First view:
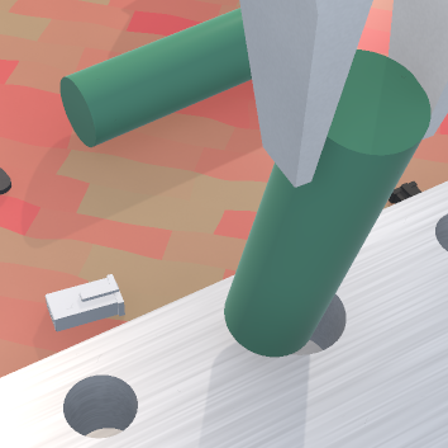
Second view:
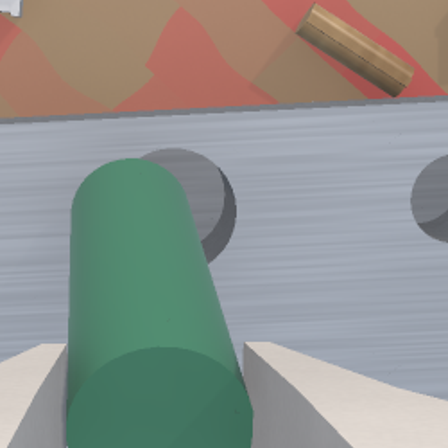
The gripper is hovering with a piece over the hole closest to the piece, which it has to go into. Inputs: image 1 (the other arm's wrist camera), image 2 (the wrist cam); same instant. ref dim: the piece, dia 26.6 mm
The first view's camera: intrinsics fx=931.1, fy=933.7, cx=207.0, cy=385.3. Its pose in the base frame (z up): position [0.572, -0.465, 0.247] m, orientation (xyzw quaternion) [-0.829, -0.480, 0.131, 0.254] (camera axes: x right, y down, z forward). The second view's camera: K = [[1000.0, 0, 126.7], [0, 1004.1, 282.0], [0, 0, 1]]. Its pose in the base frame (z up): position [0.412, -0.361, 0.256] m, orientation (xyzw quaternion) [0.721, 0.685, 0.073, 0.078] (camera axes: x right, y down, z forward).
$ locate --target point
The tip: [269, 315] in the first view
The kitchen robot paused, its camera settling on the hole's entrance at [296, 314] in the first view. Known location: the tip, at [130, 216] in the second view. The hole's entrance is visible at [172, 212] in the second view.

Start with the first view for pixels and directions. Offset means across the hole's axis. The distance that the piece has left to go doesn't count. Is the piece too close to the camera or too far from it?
Too close
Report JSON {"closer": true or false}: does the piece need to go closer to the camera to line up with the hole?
{"closer": false}
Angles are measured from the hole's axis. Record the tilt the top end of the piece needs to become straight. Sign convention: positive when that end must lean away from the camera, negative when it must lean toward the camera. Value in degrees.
7°
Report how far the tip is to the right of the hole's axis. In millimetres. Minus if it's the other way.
-7.7
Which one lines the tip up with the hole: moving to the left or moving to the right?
right
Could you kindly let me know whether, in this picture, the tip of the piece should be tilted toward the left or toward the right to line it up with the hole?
The tip should be tilted toward the right.
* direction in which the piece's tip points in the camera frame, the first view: [-0.16, 0.41, 0.90]
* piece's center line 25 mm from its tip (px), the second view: [136, 258]
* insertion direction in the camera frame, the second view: [0.00, -0.21, 0.98]
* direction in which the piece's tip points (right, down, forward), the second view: [-0.04, -0.40, 0.92]
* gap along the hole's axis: 5.3 mm
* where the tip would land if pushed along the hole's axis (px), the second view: [130, 212]
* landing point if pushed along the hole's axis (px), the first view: [268, 326]
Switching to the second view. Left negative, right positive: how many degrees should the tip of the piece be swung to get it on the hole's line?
3°
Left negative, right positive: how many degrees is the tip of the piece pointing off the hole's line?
-3°
